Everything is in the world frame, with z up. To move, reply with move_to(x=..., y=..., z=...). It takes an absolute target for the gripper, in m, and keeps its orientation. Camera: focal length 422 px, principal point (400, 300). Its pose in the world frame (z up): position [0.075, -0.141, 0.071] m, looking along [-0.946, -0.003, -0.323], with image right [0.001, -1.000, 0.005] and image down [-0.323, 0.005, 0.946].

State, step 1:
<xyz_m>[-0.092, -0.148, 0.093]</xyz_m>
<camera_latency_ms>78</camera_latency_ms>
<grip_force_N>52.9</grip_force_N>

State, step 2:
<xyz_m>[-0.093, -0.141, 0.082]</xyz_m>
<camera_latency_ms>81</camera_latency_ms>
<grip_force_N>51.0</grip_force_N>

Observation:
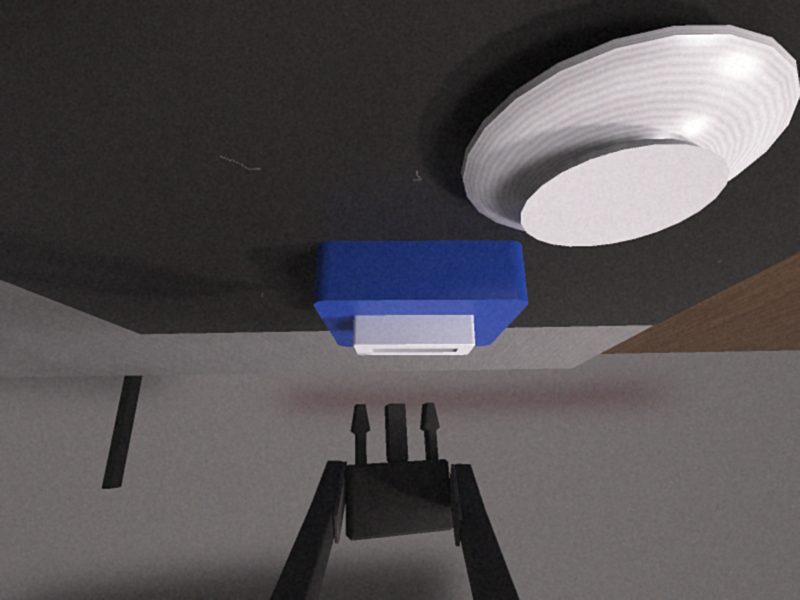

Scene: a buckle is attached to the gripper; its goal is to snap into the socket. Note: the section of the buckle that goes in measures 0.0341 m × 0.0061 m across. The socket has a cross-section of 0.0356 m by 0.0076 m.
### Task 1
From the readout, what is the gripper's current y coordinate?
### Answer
-0.141
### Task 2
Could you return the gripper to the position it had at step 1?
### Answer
move_to(x=-0.092, y=-0.148, z=0.093)
